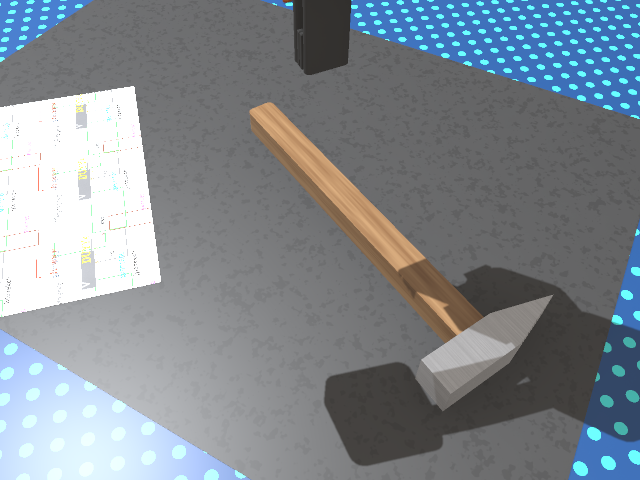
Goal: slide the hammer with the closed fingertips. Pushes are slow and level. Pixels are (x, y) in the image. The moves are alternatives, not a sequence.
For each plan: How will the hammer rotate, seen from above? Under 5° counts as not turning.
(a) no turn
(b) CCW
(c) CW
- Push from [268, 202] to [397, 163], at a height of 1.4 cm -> c
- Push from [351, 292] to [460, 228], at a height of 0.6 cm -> c
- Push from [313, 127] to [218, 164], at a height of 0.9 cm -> b
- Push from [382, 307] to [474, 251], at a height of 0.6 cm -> c
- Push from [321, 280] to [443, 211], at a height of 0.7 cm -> c
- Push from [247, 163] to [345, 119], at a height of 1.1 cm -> c
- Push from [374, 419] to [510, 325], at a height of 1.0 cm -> b
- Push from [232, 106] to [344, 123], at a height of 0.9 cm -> c
